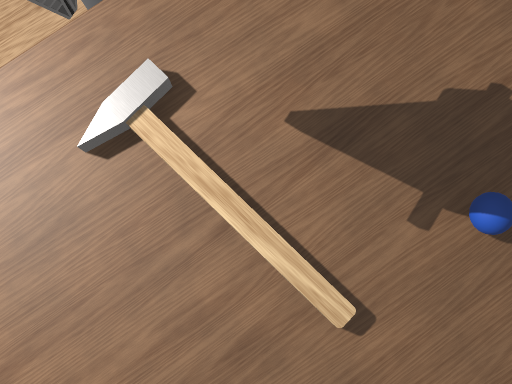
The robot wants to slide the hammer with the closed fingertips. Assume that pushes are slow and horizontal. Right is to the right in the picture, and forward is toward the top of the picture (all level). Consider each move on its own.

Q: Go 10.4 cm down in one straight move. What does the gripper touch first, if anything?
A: Nothing

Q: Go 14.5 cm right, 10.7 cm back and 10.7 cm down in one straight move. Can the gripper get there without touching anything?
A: Yes

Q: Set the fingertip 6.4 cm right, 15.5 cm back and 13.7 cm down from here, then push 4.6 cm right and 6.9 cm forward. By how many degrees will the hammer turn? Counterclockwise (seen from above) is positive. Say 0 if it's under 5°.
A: 20

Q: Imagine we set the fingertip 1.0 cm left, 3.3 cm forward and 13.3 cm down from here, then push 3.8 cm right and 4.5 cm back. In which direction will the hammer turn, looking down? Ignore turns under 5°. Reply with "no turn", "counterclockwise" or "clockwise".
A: clockwise

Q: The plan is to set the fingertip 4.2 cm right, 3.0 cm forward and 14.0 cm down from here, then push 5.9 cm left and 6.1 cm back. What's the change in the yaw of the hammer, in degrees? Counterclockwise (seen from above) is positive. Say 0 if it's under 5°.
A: 38

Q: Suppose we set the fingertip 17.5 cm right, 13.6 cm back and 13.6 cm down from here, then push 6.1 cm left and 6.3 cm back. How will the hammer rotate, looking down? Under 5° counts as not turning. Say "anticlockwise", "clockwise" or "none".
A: clockwise

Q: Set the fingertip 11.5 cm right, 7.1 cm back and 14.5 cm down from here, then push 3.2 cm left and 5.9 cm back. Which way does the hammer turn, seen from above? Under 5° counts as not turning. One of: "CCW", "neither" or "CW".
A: CW

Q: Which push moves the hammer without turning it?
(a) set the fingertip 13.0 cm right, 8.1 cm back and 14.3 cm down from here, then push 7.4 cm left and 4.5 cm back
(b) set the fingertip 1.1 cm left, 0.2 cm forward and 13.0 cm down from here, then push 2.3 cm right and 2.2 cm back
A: (b)
